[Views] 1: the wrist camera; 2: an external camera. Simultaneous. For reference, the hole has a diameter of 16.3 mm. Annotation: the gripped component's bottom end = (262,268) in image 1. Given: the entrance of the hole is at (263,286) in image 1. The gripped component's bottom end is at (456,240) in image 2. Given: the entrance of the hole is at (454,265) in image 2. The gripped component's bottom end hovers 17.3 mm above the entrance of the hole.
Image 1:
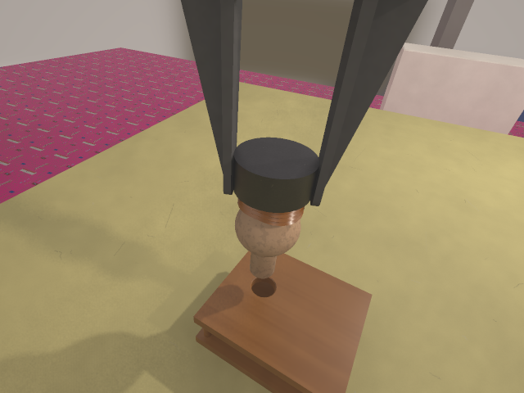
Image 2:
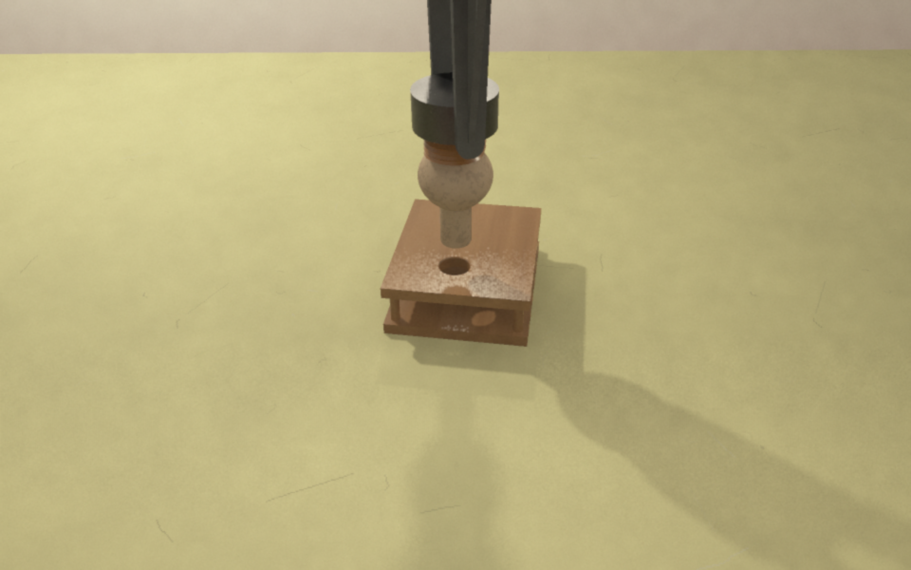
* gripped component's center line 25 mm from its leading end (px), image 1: (265,240)
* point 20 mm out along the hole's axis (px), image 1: (266,266)
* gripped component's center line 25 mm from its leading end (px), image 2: (455,197)
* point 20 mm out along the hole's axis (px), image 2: (454,233)
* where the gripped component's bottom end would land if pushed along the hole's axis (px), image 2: (456,268)
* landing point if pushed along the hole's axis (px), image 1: (259,285)
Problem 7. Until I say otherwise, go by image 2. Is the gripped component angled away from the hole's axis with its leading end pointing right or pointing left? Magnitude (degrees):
0 degrees
